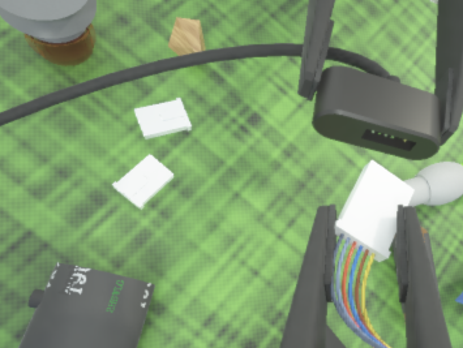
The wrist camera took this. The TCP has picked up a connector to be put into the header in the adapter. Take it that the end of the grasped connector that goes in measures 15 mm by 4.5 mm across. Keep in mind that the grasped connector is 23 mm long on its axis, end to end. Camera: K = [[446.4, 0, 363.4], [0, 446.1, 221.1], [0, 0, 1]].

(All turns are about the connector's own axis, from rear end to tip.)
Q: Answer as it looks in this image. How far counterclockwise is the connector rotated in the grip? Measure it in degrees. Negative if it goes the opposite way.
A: -29

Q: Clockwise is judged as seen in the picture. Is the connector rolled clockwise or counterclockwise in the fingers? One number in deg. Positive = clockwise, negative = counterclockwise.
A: 29

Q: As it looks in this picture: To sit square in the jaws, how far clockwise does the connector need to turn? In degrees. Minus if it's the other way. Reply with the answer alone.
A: -29

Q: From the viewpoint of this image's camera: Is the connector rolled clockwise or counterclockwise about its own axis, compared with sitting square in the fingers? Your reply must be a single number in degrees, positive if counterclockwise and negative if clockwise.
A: -29
